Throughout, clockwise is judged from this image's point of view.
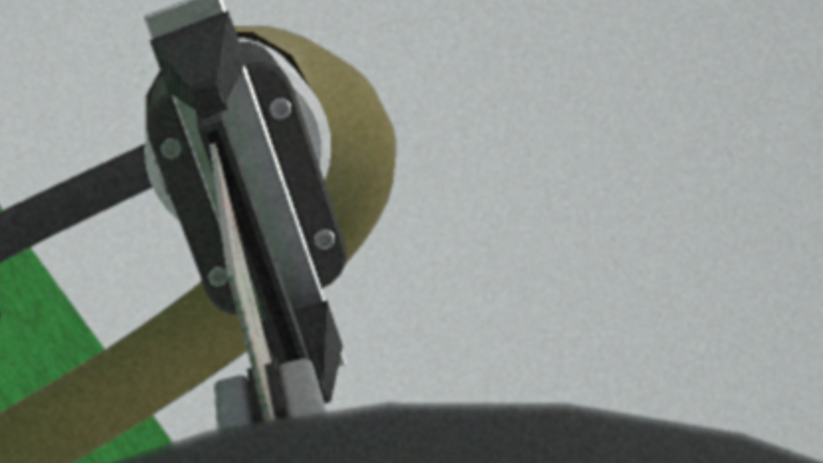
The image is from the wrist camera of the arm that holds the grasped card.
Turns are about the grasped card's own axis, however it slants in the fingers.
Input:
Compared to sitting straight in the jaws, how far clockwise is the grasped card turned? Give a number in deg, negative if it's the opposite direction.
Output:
0.0
